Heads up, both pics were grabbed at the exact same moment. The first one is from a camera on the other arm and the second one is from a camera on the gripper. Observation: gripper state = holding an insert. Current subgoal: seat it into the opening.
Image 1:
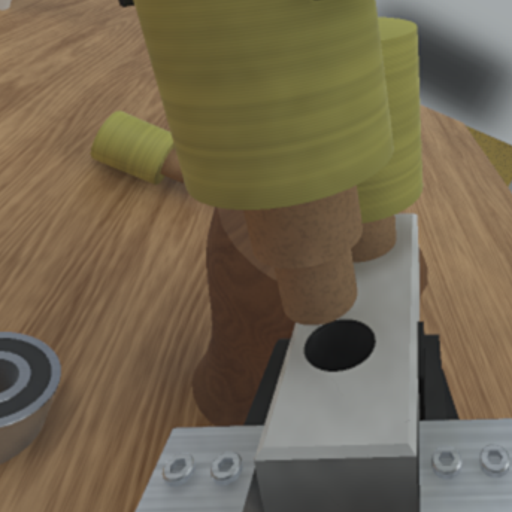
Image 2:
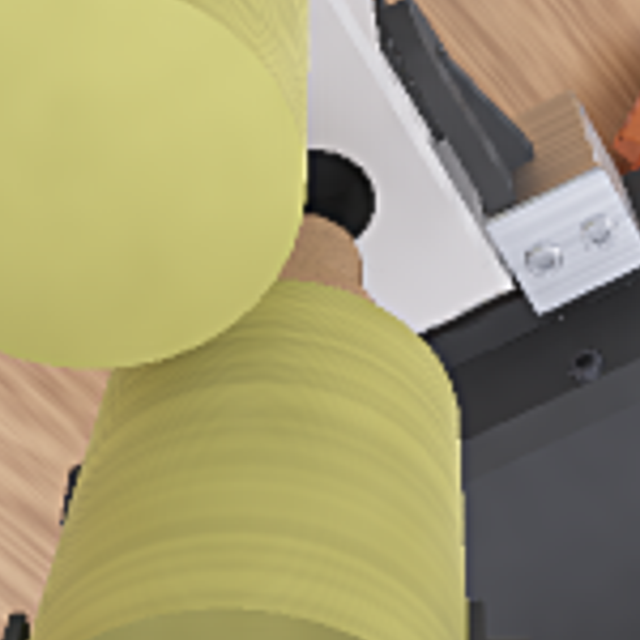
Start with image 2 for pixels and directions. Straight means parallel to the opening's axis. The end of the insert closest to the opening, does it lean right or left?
It leans right.
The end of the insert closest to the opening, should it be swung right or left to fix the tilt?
It should be swung left.
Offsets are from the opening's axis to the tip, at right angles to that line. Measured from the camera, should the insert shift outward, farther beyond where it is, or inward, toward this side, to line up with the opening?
Inward
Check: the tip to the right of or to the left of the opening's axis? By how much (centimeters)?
Left, 0.2 cm
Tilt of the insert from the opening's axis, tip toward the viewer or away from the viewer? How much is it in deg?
Toward, 2°
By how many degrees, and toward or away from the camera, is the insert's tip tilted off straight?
2 degrees, toward the camera.
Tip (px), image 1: (321, 300)
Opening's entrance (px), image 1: (340, 343)
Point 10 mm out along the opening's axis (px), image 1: (335, 304)
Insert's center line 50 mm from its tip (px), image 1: (272, 53)
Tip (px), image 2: (301, 264)
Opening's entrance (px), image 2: (317, 202)
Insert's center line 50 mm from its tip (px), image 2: (263, 569)
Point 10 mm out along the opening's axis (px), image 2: (317, 242)
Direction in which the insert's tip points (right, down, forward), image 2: [-0.01, -0.41, 0.91]
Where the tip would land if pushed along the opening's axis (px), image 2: (303, 216)
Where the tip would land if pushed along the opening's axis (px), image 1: (327, 347)
